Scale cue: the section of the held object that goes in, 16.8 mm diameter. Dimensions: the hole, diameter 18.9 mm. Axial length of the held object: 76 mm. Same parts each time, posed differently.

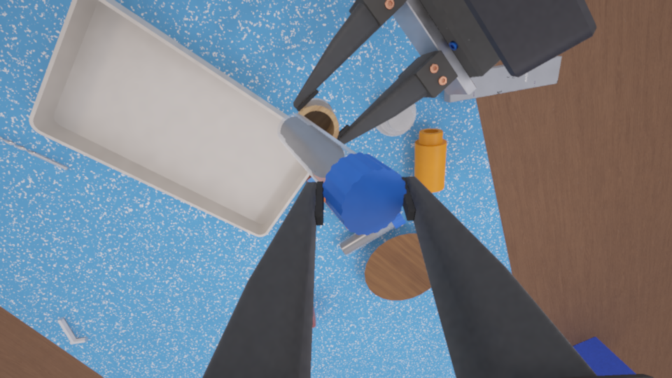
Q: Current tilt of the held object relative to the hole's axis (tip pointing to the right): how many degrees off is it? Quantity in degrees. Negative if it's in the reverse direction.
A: -20.6

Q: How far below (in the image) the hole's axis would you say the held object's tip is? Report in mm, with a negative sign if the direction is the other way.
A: -1

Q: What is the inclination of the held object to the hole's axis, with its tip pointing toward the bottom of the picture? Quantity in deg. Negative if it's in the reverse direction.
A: -5.6

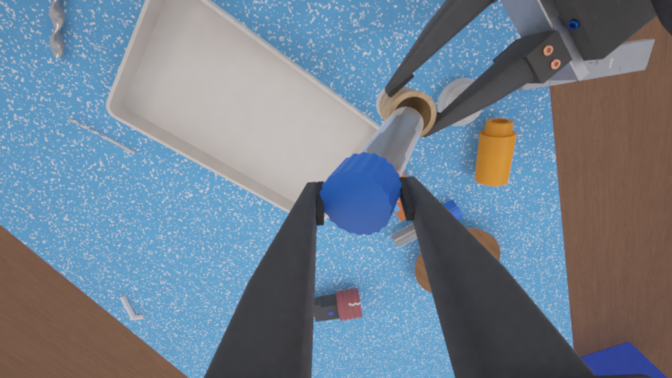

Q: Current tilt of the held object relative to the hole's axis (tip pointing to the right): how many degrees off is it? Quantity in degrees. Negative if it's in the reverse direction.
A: +22.7

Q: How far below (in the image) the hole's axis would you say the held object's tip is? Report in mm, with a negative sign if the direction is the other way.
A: +3

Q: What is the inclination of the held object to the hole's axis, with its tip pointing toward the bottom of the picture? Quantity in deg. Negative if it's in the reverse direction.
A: -6.4

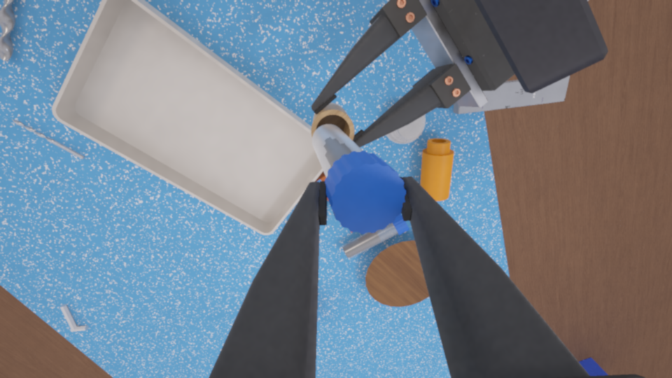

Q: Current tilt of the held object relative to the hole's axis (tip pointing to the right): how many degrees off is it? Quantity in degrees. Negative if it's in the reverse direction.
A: -7.3

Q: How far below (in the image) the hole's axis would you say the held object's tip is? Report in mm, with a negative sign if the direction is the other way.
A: +2

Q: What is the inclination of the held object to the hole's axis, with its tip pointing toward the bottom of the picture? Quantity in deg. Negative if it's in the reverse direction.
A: -0.7

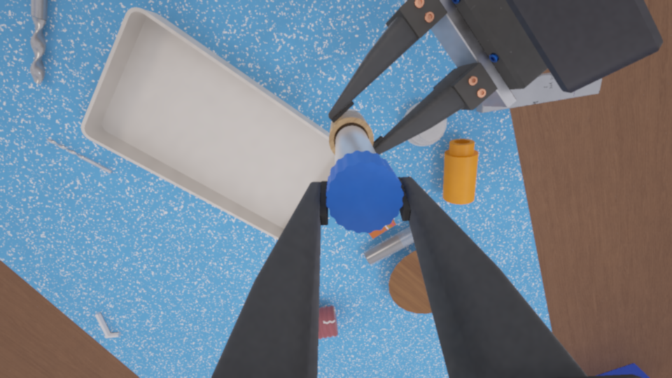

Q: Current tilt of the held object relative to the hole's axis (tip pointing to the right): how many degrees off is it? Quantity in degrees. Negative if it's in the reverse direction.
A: 0.0

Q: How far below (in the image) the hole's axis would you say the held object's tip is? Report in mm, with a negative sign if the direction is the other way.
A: 0

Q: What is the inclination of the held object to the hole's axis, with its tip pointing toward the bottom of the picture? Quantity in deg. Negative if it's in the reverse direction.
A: 0.0

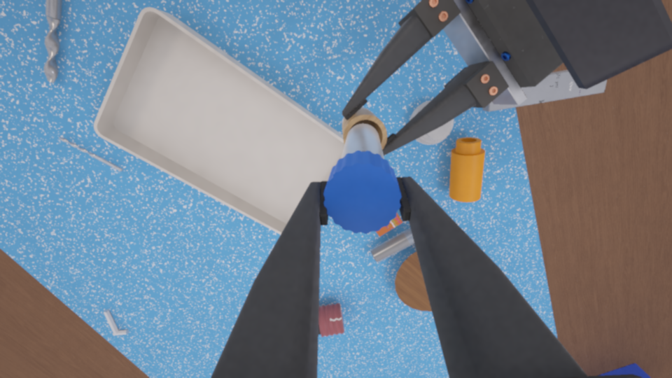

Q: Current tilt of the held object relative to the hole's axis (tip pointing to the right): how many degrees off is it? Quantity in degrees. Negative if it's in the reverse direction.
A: +4.9

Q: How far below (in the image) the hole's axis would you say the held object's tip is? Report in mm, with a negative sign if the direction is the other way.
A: 0

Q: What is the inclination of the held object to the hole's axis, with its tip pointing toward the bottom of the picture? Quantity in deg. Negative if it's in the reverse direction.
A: -1.1

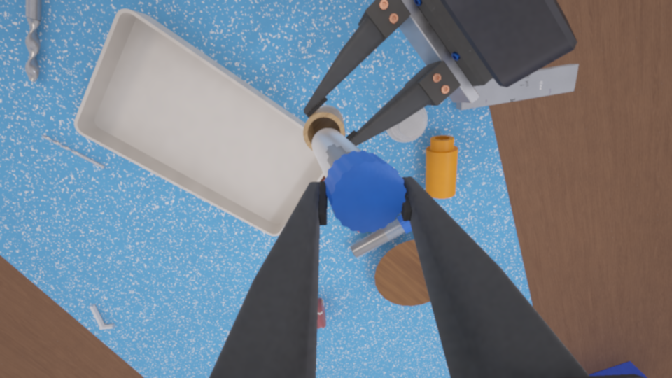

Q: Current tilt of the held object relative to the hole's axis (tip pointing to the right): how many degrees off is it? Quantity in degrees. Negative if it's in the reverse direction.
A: -10.4

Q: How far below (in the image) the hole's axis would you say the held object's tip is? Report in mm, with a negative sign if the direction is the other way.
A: +2

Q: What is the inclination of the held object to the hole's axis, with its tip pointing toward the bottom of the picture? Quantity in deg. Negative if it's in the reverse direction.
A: +0.8

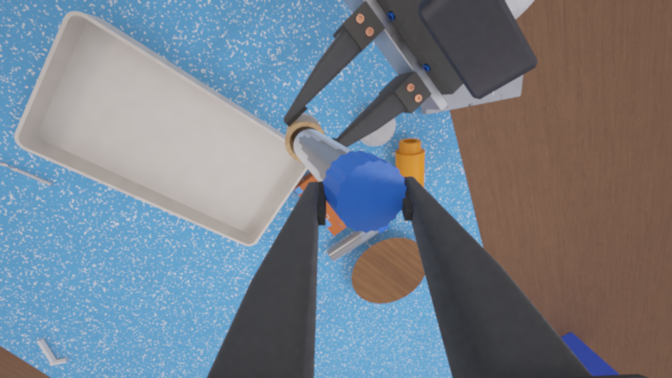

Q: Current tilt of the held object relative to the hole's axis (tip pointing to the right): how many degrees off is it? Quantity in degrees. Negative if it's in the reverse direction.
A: -10.3

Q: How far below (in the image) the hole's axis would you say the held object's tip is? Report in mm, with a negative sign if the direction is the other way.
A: -2

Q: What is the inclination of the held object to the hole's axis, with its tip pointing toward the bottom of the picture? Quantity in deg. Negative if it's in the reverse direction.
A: +0.6

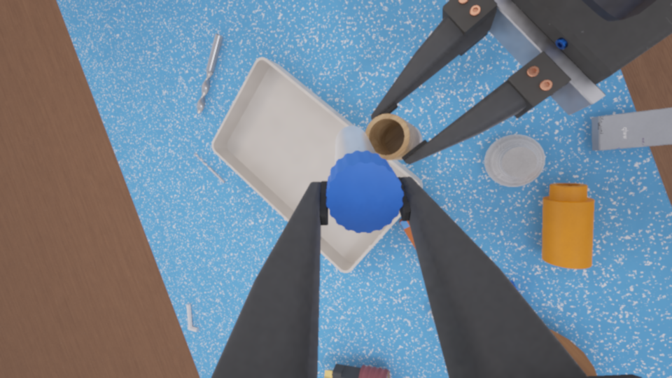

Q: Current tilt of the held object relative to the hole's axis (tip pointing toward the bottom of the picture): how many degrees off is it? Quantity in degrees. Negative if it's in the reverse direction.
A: -9.9

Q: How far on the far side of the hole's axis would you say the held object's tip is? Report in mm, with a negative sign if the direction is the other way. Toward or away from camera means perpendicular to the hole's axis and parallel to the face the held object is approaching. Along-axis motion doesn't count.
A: +16

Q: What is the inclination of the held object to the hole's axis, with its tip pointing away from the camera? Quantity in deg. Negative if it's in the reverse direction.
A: +26.6
